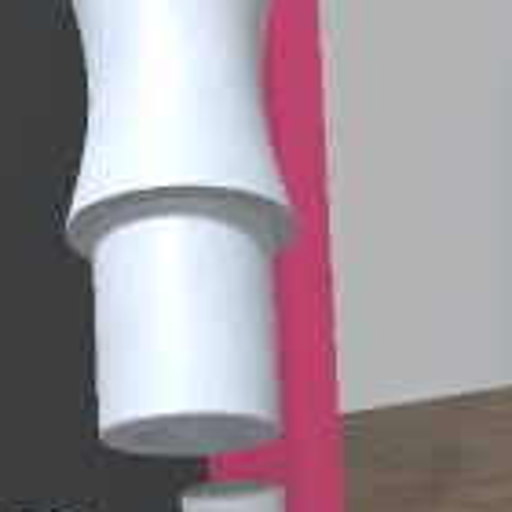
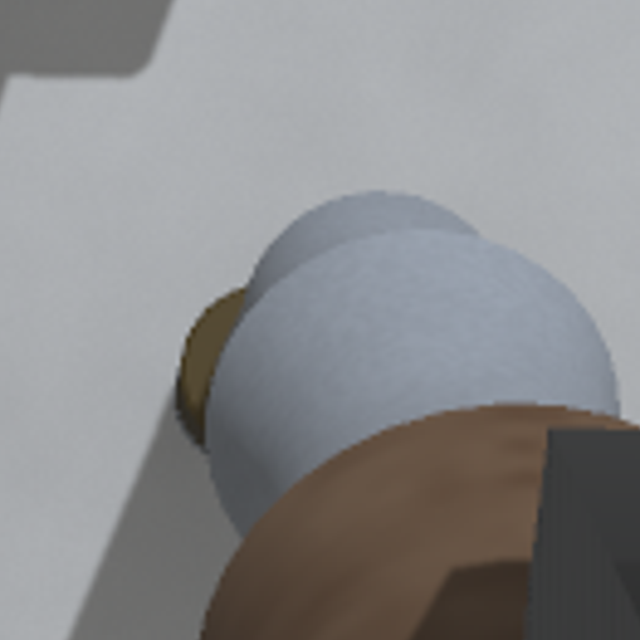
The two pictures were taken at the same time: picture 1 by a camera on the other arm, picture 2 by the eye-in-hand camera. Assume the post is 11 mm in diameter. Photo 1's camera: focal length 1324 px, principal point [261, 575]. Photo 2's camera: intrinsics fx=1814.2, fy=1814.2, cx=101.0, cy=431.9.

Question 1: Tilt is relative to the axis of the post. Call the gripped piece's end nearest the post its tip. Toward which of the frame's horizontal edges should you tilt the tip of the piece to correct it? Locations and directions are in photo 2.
Toward the bottom edge
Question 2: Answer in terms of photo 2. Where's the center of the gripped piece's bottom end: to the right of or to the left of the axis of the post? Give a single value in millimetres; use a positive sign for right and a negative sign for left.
4.0
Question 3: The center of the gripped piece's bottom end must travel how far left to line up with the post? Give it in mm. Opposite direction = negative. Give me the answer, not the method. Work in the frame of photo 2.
4.0
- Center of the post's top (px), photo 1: [231, 490]
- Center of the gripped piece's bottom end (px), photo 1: [190, 436]
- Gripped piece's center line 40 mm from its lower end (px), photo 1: [175, 83]
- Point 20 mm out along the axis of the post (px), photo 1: [218, 302]
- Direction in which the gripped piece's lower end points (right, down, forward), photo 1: [0.05, 0.99, -0.12]
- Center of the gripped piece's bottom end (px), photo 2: [374, 320]
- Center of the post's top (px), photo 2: [313, 325]
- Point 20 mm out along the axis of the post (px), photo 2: [338, 299]
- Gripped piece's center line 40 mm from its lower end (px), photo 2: [450, 546]
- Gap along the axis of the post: 6.1 mm
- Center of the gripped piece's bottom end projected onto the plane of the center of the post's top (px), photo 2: [365, 327]
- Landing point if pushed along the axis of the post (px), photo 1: [195, 492]
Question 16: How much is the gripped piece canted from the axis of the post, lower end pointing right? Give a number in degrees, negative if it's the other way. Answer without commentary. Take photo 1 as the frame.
-1.8
